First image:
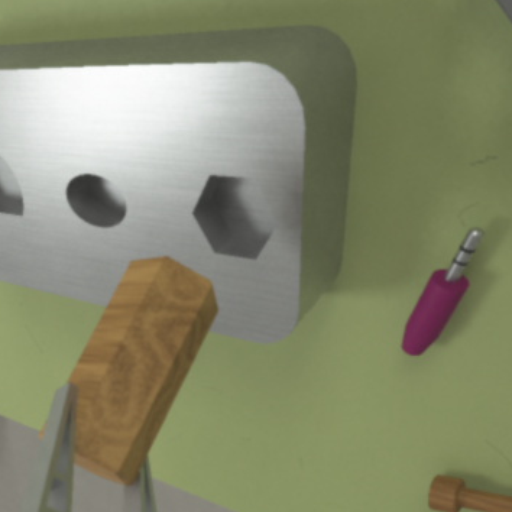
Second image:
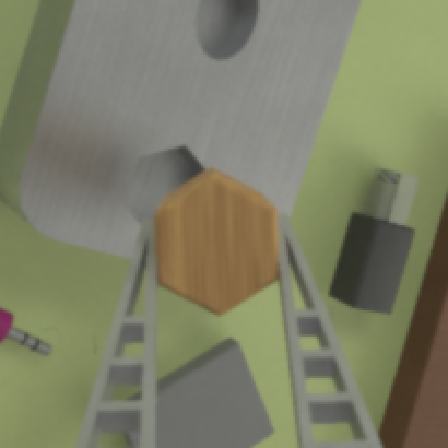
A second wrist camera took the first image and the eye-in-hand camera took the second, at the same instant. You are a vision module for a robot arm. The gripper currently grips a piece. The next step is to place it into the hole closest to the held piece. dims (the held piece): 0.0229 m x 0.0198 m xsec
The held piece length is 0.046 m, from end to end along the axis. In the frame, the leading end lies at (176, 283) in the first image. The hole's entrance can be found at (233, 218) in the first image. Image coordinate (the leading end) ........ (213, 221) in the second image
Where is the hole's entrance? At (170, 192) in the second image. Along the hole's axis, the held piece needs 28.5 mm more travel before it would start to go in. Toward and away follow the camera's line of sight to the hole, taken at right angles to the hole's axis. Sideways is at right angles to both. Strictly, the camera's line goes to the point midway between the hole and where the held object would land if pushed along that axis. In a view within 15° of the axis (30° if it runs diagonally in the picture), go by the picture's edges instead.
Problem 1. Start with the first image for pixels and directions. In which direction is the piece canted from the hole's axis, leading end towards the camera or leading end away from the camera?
Towards

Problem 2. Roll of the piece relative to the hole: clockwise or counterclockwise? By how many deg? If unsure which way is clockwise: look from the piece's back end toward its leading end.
Counterclockwise, 20 degrees

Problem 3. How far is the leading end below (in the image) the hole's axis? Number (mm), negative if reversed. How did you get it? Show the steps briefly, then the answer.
Leading end at (176, 283), hole at (233, 218)
Gap along the axis ≈ 28.5 mm
Pushed straight in, it lands at (238, 227)
Its miss has a component of 10.0 px down in the image
Scale that way ≈ 4.05 px/mm
Offset = 10.0 / 4.05 = 2.5 mm
Answer: 2.5

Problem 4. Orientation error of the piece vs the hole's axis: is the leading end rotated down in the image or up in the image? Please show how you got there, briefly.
Leading end at (176, 283)
30 mm back along its center line: (117, 398)
If it were straight, that would be at (96, 355)
The difference has a component of 48.1 px down in the image
At about 4.77 px/mm, that's 48.1 / 4.77 = 10.1 mm
Its back end leans asin(10.1 / 30) = 20° that way, so its leading end points up in the image
Answer: Up
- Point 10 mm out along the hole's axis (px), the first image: (212, 236)
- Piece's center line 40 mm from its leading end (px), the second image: (216, 243)
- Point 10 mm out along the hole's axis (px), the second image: (187, 200)
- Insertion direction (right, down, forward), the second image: [-0.44, -0.20, 0.88]
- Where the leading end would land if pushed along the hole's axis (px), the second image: (160, 195)
